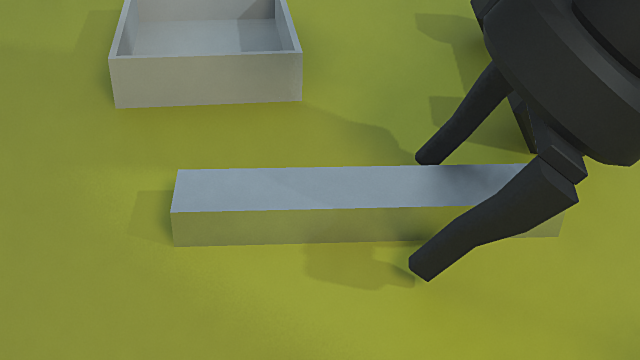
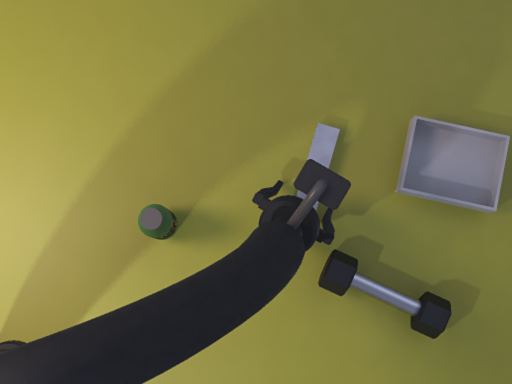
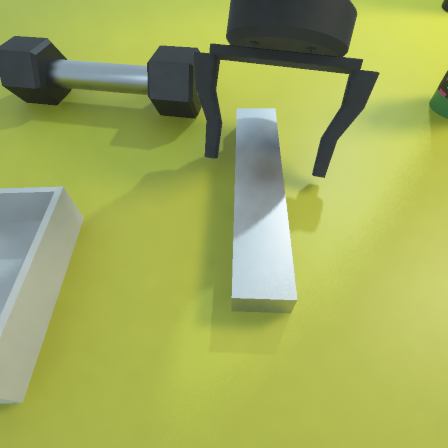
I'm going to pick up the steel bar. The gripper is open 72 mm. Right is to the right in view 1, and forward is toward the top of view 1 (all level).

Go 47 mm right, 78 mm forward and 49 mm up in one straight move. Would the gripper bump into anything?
No
